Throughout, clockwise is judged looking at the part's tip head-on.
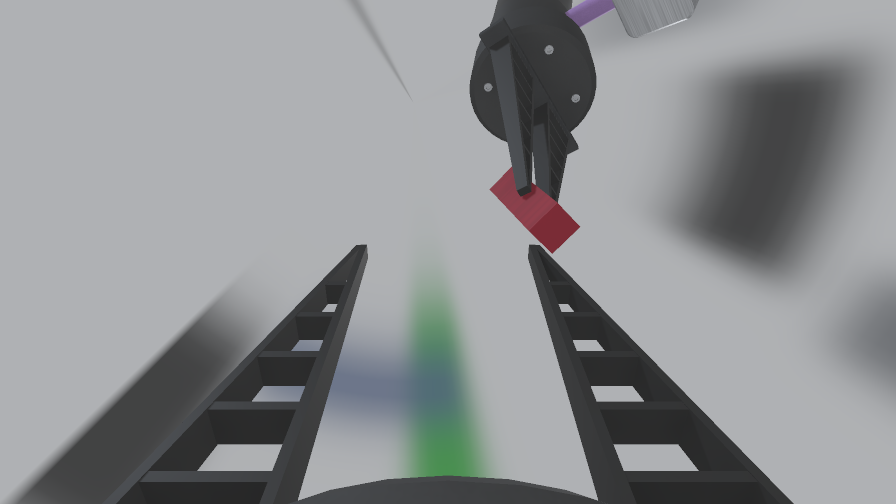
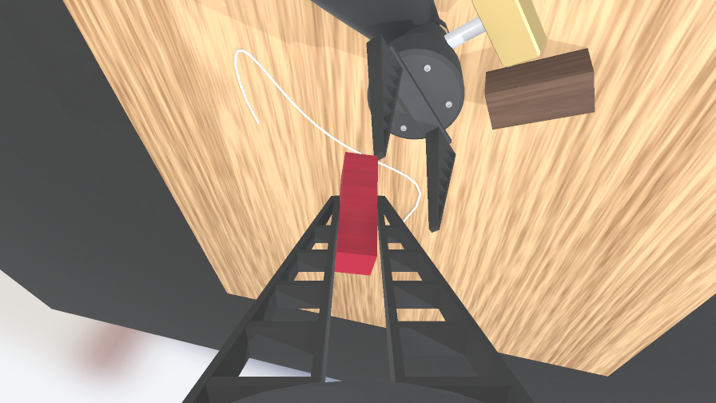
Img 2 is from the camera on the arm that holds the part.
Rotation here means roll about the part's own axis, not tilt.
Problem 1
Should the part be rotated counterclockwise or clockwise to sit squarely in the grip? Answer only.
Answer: clockwise
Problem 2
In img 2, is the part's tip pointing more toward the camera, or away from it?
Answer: away
